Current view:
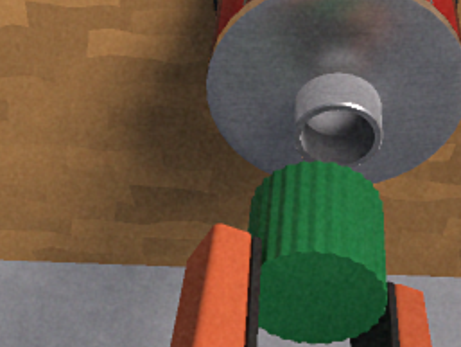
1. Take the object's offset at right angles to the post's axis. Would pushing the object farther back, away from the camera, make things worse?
No
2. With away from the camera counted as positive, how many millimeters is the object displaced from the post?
-2 mm
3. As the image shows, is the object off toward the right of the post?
No
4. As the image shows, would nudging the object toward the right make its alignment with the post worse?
No
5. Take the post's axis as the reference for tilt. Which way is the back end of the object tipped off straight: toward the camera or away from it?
The back end is tipped toward the camera.
